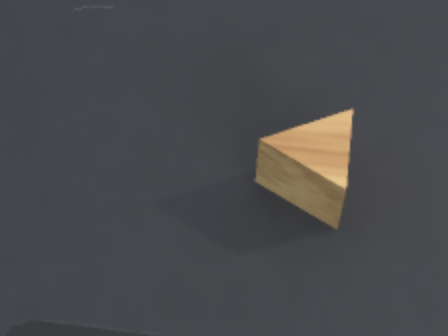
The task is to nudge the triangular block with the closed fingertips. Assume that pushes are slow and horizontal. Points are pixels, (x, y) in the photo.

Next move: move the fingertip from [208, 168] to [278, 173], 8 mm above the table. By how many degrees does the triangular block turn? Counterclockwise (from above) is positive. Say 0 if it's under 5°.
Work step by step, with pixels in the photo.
In the photo, it goes mostly right.
The center of mass is at [315, 167]. Projected to the push's height, it's at [313, 177].
The push's line passes through the center of mass.
Pushing right, through the center of mass, slides it with almost no turn.
Answer: 0
